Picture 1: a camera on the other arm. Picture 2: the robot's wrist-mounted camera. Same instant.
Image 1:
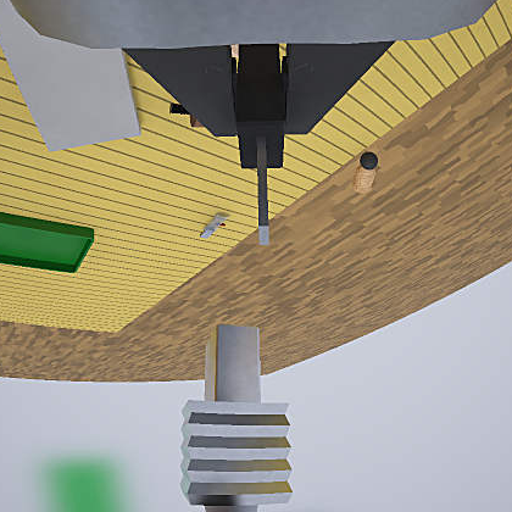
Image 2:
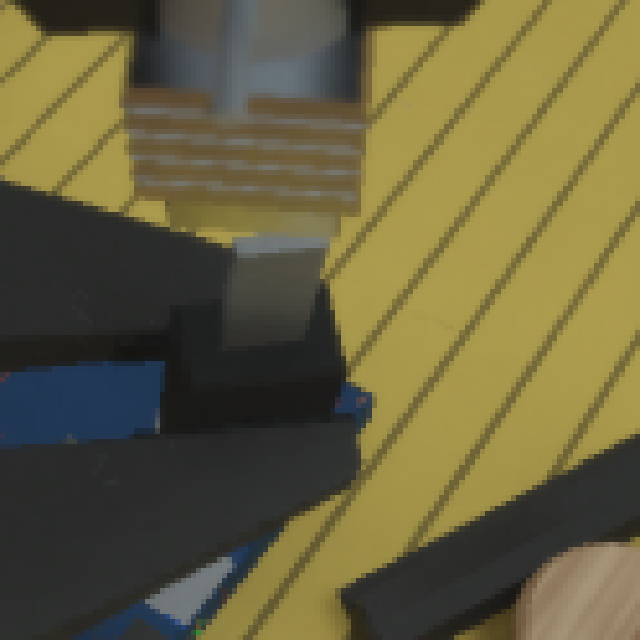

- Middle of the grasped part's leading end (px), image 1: (230, 336)
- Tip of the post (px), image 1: (263, 236)
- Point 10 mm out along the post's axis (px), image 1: (265, 291)
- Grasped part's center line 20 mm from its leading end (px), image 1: (230, 475)
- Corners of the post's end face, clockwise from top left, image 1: (258, 226), (268, 226), (268, 245), (259, 245)
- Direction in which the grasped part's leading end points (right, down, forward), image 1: [-0.02, -0.82, 0.57]
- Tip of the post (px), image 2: (282, 241)
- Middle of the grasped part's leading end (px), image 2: (257, 197)
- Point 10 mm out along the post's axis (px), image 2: (296, 181)
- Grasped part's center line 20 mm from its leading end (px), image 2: (253, 41)
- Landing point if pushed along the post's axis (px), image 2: (235, 307)
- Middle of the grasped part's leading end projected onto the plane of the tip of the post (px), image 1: (231, 224)

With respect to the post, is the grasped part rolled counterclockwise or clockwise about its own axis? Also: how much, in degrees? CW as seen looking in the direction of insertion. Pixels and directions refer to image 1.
Clockwise, 16°

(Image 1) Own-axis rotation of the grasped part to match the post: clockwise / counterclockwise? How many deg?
Counterclockwise, 16°

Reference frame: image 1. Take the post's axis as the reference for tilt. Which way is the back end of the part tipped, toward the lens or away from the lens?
Toward the lens

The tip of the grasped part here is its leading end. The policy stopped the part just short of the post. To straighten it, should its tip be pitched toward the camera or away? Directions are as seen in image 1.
Its tip should be pitched toward the camera.

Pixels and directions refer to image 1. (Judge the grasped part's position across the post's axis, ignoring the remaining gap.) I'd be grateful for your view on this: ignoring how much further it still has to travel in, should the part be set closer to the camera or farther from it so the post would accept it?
farther

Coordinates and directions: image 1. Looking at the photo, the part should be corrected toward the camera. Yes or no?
No

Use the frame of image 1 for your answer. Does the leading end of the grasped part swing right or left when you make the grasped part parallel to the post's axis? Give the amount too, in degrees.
0°
